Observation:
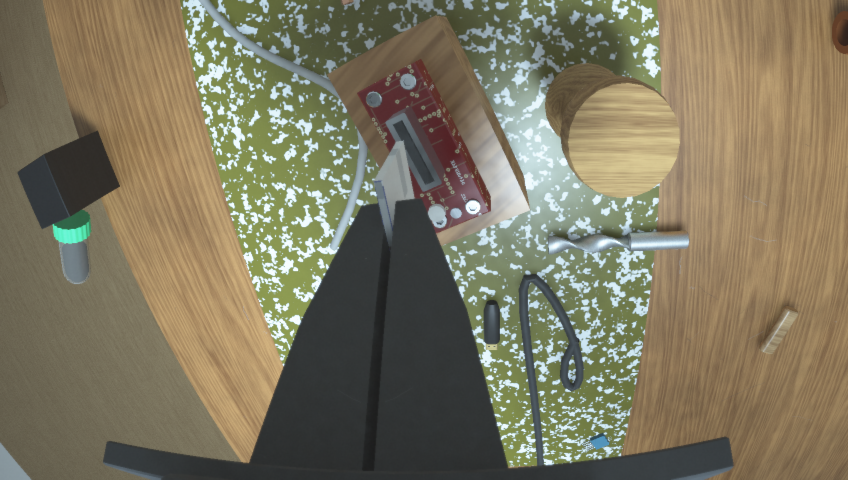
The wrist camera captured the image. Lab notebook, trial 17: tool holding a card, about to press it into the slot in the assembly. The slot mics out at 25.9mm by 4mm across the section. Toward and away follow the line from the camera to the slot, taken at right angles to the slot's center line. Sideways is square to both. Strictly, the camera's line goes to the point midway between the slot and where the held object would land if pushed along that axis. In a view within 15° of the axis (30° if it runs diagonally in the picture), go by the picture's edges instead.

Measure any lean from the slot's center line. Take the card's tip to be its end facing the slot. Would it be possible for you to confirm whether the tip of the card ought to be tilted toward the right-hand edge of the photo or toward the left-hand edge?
It ought to be tilted toward the right-hand edge.
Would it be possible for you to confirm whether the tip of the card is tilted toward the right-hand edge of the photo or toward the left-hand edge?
It is tilted toward the left-hand edge.
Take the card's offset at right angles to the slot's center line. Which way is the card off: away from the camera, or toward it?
toward
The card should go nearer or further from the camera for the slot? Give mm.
Further, 2.8 mm.
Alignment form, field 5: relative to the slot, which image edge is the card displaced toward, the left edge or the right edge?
Right edge
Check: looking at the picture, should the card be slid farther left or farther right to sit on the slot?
Farther left
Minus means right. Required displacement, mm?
2.2 mm
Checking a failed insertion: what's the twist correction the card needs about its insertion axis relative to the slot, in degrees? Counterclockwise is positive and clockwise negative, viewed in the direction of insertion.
18°
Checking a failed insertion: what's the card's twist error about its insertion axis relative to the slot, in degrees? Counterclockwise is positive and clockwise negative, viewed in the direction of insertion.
-18°
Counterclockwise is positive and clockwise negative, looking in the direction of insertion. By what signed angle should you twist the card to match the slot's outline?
+18°
